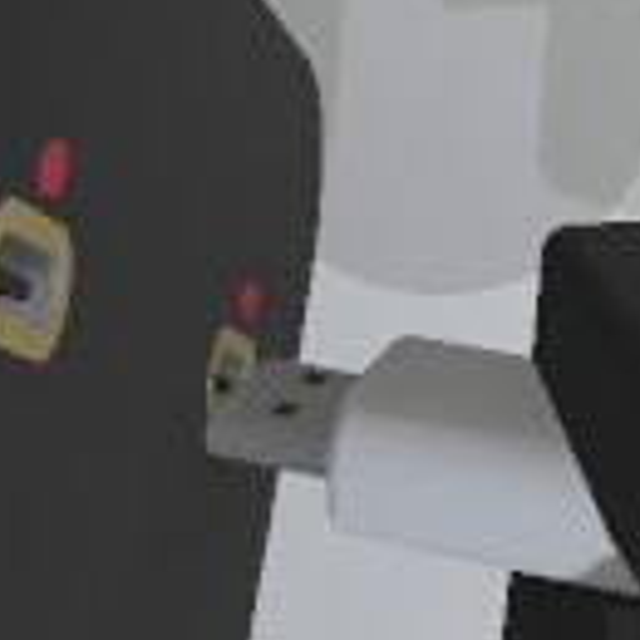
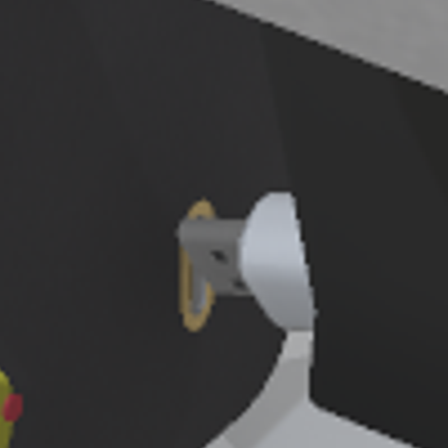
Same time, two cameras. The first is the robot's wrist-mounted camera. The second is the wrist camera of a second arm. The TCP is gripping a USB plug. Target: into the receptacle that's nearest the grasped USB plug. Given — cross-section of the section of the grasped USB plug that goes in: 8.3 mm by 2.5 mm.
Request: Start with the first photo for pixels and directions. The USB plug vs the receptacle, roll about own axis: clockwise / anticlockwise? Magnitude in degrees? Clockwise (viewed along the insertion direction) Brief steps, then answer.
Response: Across its tip, its midline runs from [237, 425] to [238, 381]
Matched to the receptacle, that would run from [232, 427] to [243, 379]
So it's rolled about 32° anticlockwise
Answer: Anticlockwise, 32 deg
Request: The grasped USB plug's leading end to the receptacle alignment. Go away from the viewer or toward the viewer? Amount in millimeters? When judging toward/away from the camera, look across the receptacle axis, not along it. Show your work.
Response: The first photo: tip at [237, 403], receptacle at [231, 382]
The second photo: tip at [200, 254], receptacle at [197, 265]
Let g be the gap along the axis, d the offset away from the first photo's camera, and s the offset downward in the first photo
s ≈ 1.0 mm
In the first photo it looks 0.5 mm out along the axis: 0.98 g + 0.21 d = 0.5
In the second photo it looks -0.9 mm across the axis (down is positive): 0.86 d + 0.52 s = -0.9
Solving: g = 0.9 mm, d = -1.7 mm
Answer: Away, 1.7 mm
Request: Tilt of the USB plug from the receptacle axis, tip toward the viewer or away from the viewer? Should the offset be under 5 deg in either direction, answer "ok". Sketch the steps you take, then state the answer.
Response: If it were straight, the USB plug would be seen about 78° from end-on
It's seen about 69° from end-on
Its tail end leans 78 - 69 = 9° toward the viewer, so its tip points away from the viewer
Answer: Away
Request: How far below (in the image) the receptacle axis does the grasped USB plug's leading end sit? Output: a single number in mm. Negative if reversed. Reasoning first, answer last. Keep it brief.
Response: Tip at [237, 403], receptacle at [231, 382]
Gap along the axis ≈ 0.8 mm
Pushed straight in, it lands at [221, 400]
Its miss has a component of 19.2 px toward the bottom of the picture
Scale that way ≈ 19.76 px/mm
Offset = 19.2 / 19.76 = 1.0 mm
Answer: 1.0
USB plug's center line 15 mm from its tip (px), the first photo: [525, 462]
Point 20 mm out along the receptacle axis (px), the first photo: [626, 434]
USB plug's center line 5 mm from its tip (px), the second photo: [253, 259]
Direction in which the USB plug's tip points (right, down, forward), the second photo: [-0.86, -0.04, 0.50]
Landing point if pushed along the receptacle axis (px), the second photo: [191, 252]
